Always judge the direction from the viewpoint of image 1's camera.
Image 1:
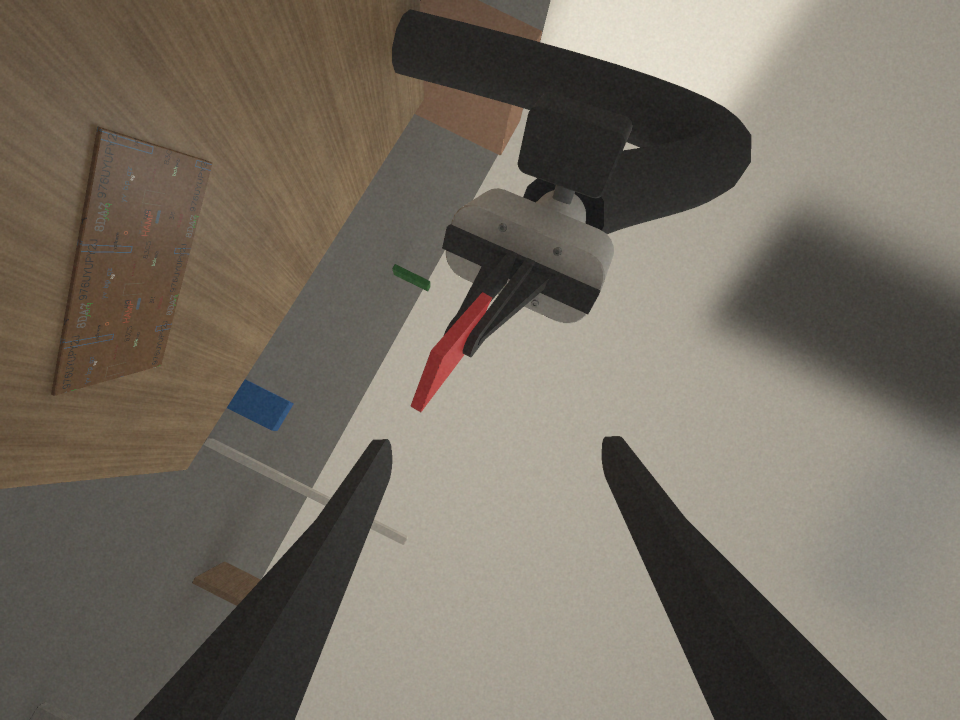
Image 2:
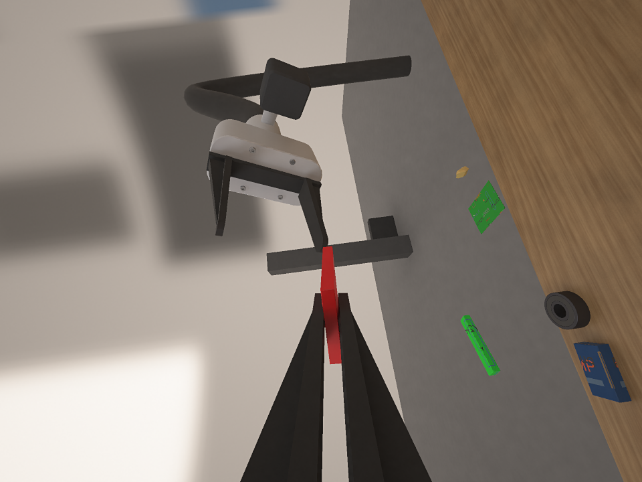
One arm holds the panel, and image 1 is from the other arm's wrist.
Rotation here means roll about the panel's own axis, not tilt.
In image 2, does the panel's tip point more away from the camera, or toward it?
away

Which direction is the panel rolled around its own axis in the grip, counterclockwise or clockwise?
clockwise
